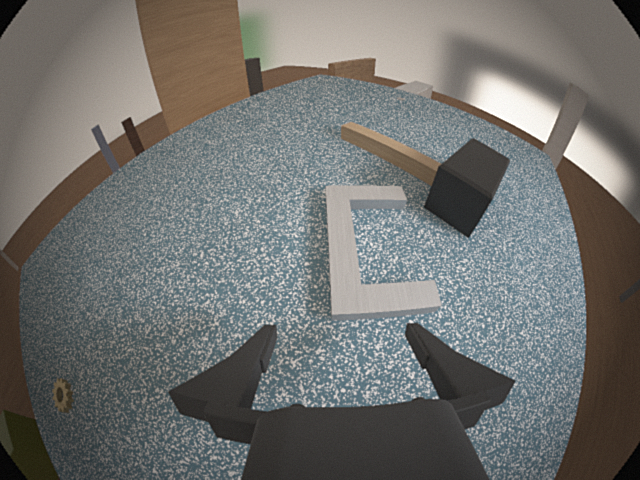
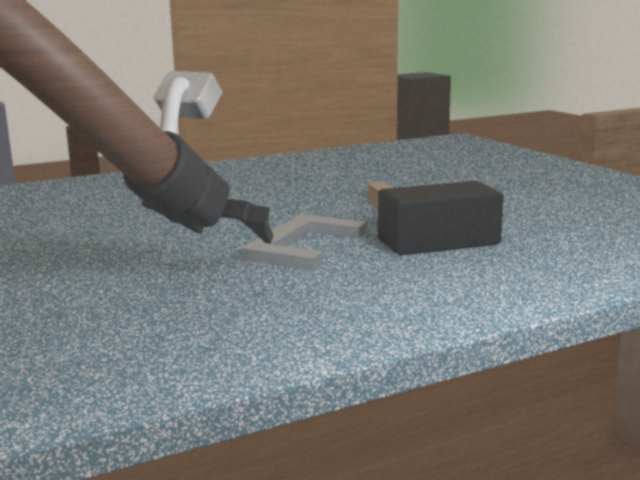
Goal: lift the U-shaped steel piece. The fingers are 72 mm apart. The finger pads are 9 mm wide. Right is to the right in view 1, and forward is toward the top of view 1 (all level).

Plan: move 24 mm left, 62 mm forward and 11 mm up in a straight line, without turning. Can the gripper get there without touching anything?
Yes
